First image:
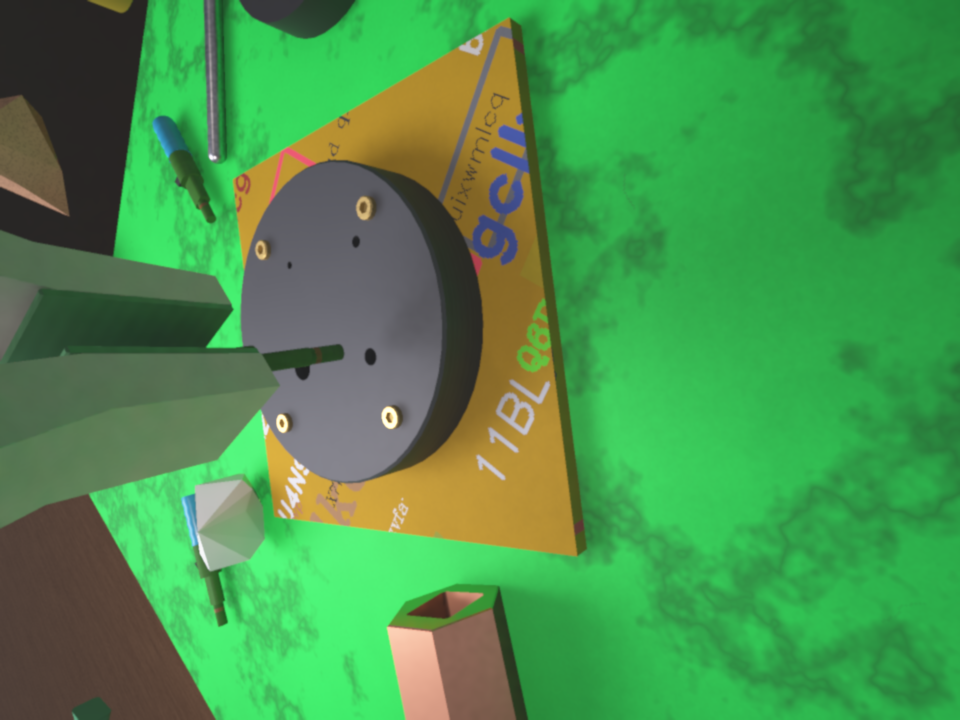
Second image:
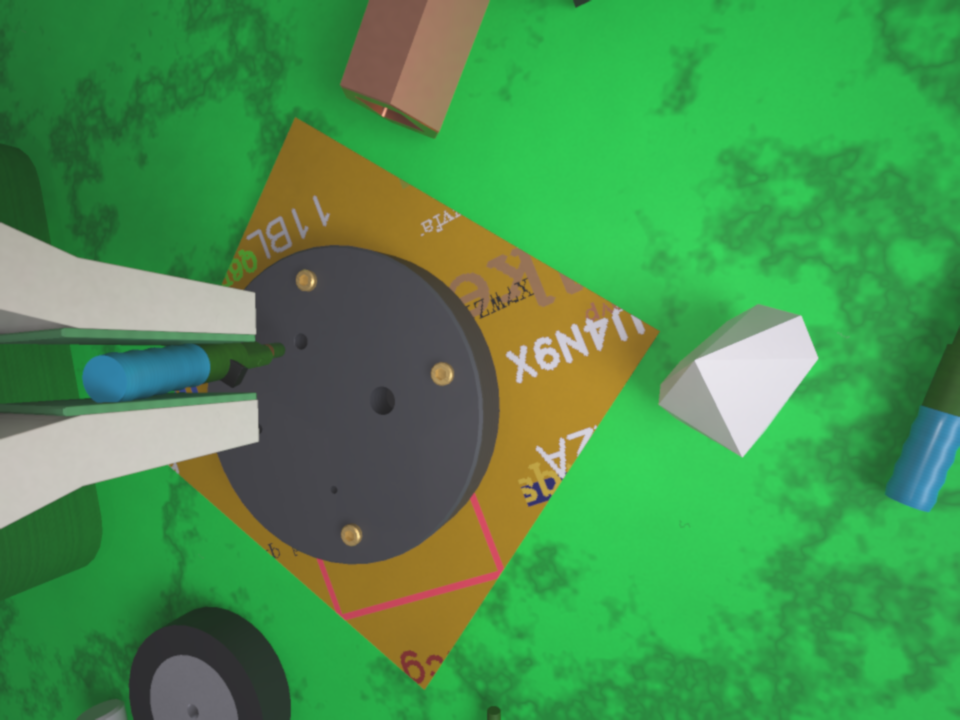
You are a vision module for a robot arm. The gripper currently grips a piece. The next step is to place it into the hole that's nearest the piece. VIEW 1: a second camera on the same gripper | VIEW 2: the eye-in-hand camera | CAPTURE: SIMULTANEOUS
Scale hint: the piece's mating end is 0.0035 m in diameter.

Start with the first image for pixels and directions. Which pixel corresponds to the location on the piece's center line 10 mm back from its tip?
x=296, y=358
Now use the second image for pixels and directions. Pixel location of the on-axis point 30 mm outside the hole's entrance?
x=201, y=345
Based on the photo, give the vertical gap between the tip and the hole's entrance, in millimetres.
7.6
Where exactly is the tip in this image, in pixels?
x=278, y=349
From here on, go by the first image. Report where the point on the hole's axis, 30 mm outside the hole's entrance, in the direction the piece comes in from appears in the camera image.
x=244, y=368
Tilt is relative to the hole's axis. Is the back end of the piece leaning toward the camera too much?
No
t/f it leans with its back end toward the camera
false
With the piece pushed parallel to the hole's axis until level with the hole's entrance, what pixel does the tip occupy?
x=367, y=349
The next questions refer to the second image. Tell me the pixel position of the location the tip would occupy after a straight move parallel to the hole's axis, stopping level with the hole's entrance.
x=299, y=348
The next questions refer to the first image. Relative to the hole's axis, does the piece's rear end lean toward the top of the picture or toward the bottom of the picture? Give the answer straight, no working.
Down
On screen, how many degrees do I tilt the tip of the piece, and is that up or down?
3.5°, down
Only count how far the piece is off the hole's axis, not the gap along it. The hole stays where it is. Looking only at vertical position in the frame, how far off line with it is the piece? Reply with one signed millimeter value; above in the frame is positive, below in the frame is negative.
+1.6 mm
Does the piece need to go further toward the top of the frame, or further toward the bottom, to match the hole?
Further toward the bottom
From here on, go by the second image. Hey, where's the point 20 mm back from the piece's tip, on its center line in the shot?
x=226, y=358
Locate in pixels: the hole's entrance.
x=300, y=341
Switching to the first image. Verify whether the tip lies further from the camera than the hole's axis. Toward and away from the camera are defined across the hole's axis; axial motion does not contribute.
Yes
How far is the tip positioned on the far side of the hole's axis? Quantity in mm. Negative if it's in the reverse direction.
0.7
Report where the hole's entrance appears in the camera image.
x=370, y=356
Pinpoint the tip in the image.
x=340, y=351
